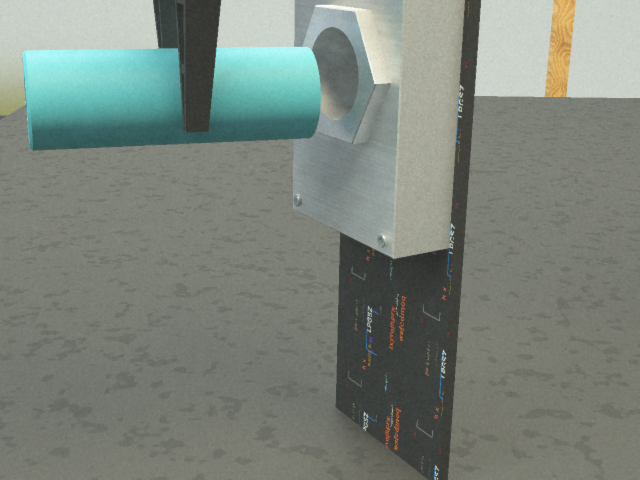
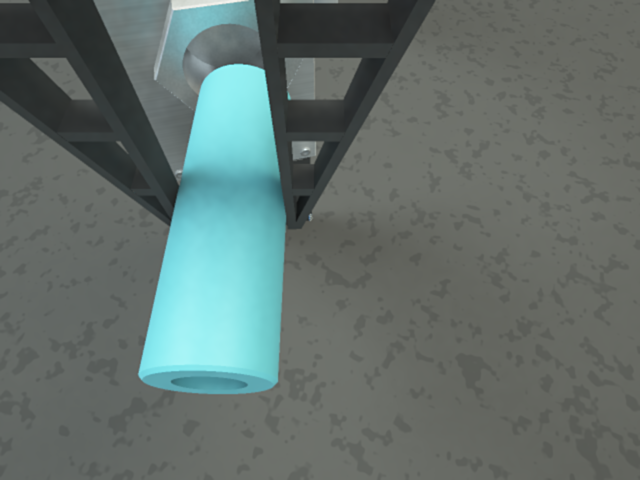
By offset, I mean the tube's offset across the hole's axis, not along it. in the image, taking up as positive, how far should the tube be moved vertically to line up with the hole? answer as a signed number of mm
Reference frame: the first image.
+5.9 mm
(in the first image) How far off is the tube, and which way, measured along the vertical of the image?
5.9 mm toward the bottom
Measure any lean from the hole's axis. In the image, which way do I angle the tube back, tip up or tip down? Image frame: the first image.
Tip up
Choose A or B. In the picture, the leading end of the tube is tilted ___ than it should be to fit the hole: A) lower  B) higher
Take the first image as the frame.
A
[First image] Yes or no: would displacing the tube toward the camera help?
No
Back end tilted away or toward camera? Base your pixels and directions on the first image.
away
